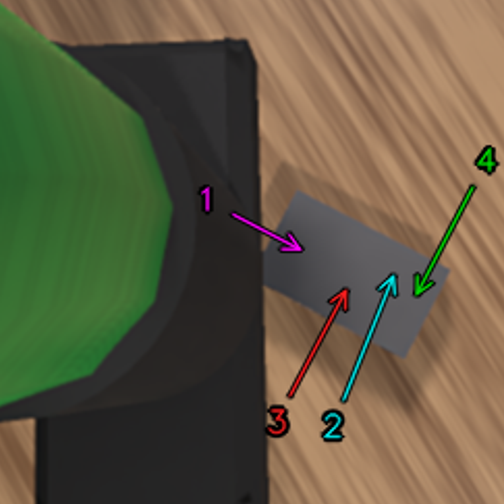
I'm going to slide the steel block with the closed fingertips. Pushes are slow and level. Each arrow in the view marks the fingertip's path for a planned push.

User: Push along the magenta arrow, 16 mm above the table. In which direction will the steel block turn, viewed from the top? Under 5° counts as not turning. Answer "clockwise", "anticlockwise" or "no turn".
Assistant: no turn
